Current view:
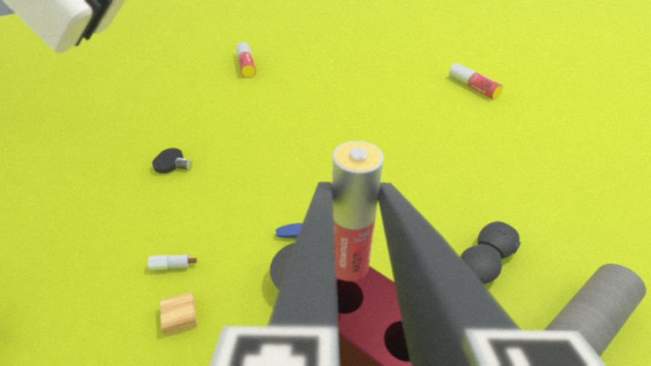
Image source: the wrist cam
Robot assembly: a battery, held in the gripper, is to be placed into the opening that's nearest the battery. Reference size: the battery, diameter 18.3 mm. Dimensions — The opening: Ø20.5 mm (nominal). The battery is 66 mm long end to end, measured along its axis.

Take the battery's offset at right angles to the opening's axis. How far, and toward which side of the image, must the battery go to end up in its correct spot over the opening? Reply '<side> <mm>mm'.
left 2mm

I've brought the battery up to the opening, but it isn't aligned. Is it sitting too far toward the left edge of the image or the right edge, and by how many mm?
The right edge, 2 mm

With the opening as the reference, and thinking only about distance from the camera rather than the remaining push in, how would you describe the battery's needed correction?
Further from the camera

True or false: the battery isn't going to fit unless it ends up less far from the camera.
False
